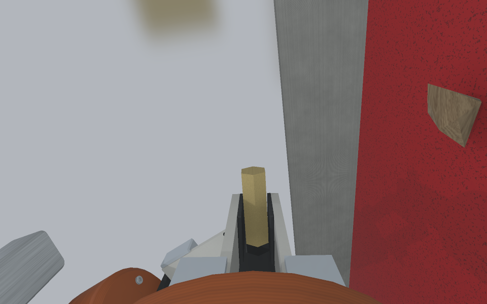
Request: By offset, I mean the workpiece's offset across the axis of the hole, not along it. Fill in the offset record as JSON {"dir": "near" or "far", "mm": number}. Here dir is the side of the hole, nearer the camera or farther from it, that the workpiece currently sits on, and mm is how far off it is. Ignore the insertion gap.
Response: {"dir": "near", "mm": 2.9}
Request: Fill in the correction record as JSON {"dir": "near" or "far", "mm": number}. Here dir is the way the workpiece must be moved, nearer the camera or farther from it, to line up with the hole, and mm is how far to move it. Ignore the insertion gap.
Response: {"dir": "far", "mm": 2.9}
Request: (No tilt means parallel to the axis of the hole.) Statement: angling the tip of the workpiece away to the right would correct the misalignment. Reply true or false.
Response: true
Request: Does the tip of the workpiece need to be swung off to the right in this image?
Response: Yes.
